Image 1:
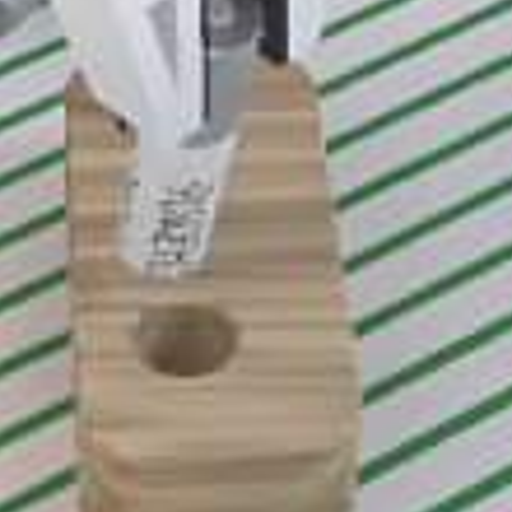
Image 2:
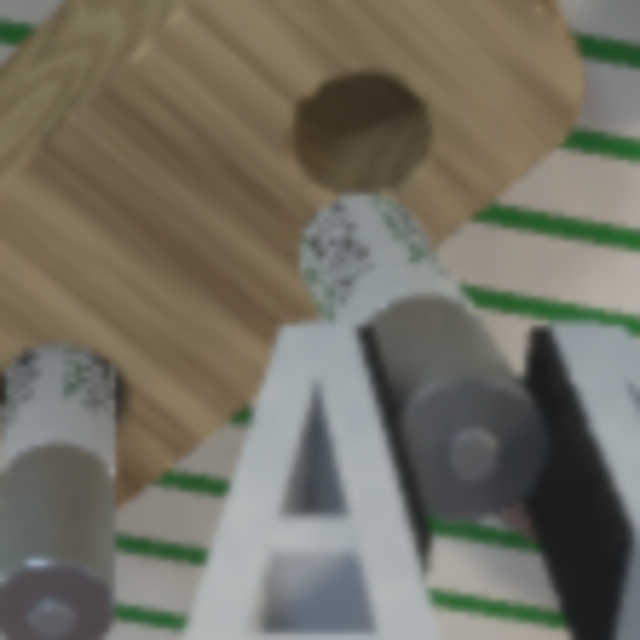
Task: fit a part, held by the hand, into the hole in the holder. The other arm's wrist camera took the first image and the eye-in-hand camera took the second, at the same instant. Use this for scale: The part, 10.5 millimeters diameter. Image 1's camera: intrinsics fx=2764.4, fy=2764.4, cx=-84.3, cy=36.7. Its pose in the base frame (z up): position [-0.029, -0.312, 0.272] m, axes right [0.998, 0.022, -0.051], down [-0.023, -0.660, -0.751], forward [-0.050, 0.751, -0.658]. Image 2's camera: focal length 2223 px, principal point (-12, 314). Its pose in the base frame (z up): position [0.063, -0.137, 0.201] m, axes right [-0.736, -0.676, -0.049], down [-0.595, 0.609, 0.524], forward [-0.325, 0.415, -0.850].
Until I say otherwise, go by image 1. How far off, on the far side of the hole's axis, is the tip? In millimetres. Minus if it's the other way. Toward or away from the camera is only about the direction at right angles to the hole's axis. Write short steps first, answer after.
Image 1: tip at (160, 243), hole at (183, 334)
Image 2: tip at (361, 252), hole at (362, 140)
Let g be the gap along the axis, d the offset away from image 1's camera, and s the offset to the right in image 1
s ≈ -2.9 mm
In image 1 it looks 10.6 mm out along the axis: 0.68 g + 0.74 d = 10.6
In image 2 it looks -1.9 mm across the axis (right is positive): -0.88 d - 0.48 s = -1.9
Solving: g = 11.5 mm, d = 3.7 mm
So: 3.7

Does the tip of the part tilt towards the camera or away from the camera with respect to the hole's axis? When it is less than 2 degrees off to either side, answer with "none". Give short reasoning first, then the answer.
If it were straight, the part would be seen about 44° from end-on
It's seen about 34° from end-on
Its back end leans 44 - 34 = 10° towards the camera, so its tip points away from the camera
So: Away

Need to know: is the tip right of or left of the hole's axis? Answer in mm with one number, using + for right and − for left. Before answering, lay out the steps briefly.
Tip at (160, 243), hole at (183, 334)
Gap along the axis ≈ 11.5 mm
Pushed straight in, it lands at (159, 310)
Its miss has a component of 24.1 px left
Scale that way ≈ 8.4 px/mm
Offset = 24.1 / 8.4 = 2.9 mm
So: -2.9
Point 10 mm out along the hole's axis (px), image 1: (184, 276)
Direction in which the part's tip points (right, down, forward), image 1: [-0.06, 0.61, 0.79]
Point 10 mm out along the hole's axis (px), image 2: (373, 194)
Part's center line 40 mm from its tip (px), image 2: (456, 429)
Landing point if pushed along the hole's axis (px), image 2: (348, 187)
